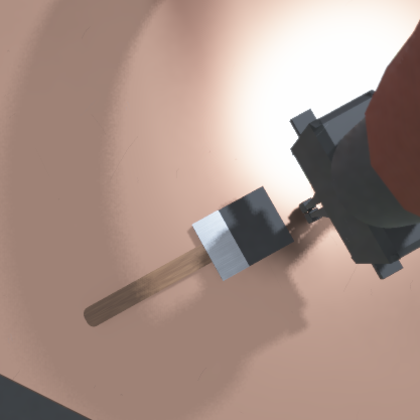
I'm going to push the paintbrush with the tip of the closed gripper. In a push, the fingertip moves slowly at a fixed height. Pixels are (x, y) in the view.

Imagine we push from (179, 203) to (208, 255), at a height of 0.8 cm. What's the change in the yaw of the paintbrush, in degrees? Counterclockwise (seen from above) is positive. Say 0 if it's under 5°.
0
